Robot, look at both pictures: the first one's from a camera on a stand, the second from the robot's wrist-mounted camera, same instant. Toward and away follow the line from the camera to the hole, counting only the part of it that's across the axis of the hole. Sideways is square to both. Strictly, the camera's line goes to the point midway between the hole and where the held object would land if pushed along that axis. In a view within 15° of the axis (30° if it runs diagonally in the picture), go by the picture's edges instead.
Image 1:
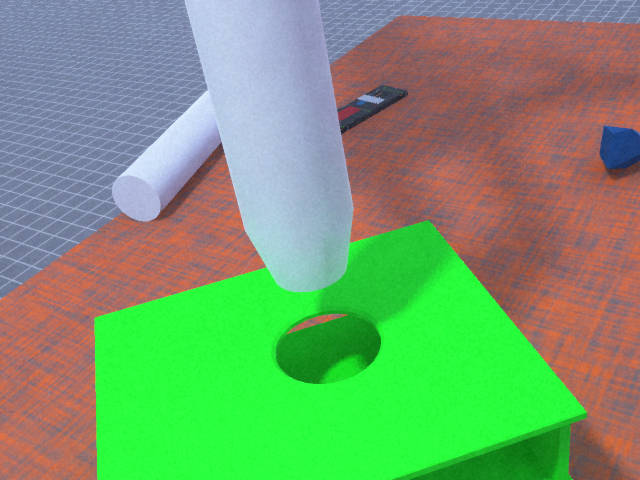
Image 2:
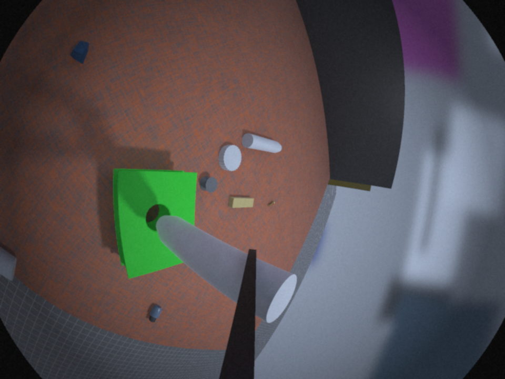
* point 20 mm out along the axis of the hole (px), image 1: (316, 288)
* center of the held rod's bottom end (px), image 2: (165, 225)
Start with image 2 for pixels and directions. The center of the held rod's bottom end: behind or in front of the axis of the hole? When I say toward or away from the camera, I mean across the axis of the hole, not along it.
in front
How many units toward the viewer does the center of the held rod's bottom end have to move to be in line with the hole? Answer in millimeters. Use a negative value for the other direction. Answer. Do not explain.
-2.5
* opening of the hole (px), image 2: (158, 218)
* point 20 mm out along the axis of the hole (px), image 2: (166, 223)
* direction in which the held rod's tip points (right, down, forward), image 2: [-0.78, -0.16, 0.61]
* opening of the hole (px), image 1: (327, 342)
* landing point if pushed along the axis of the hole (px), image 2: (155, 218)
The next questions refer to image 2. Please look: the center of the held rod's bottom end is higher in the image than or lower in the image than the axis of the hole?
lower
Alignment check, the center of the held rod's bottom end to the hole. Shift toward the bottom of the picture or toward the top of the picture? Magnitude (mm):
2.2 mm up
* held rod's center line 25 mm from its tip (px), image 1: (293, 190)
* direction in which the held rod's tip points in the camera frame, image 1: [0.17, 0.84, 0.51]
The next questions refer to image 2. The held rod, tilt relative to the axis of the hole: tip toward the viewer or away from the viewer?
away
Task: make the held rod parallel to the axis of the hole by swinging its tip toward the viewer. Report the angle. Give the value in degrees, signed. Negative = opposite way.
2
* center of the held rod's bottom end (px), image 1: (310, 270)
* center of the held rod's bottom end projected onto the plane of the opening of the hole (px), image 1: (323, 335)
